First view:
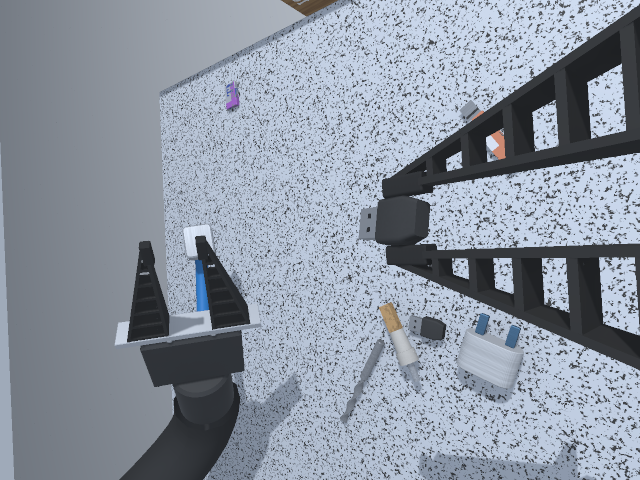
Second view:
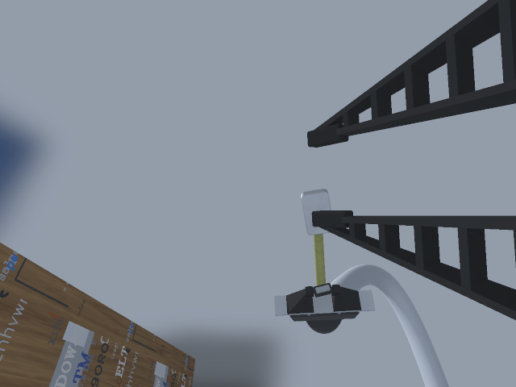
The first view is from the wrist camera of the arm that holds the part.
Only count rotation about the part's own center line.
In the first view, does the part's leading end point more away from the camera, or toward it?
away
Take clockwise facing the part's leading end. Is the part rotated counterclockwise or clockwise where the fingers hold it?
counterclockwise
